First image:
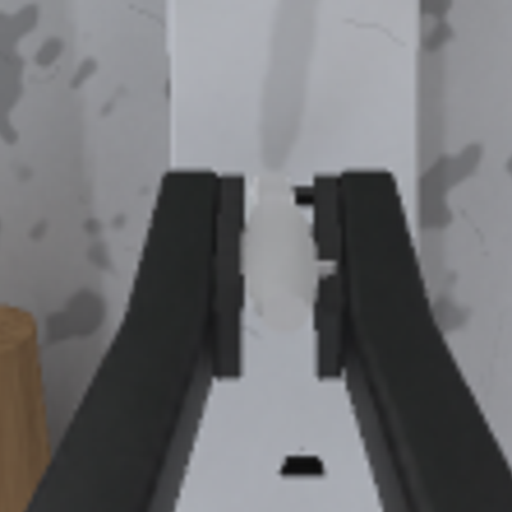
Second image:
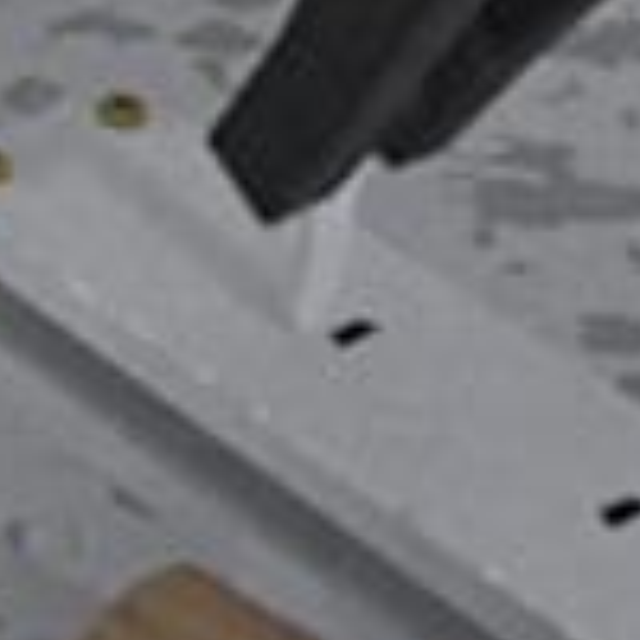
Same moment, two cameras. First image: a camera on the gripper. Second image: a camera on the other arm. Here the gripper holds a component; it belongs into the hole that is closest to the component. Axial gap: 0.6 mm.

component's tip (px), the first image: [271, 177]
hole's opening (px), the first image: [302, 197]
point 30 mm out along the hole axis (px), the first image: [309, 287]
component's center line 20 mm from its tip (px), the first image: [276, 229]
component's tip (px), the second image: [305, 327]
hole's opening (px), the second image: [352, 332]
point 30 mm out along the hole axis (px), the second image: [408, 33]
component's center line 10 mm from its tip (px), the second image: [324, 232]
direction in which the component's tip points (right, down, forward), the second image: [-0.05, 0.76, 0.64]
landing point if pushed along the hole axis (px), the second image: [304, 333]
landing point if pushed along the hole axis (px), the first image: [271, 176]
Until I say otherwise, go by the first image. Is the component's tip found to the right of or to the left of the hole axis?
left
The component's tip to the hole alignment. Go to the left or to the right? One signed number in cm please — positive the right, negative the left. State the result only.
+0.4
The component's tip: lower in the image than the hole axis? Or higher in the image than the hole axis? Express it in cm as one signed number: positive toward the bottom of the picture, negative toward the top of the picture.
-0.2
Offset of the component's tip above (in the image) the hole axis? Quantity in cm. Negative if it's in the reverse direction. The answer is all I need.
+0.2
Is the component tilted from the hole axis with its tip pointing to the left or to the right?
left
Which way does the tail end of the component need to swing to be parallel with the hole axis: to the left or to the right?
left
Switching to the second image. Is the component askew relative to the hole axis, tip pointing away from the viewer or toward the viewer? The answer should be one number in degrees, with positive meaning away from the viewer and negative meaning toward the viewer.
-1.4
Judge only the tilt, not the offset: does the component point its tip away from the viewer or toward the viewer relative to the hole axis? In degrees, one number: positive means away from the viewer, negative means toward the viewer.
-1.4
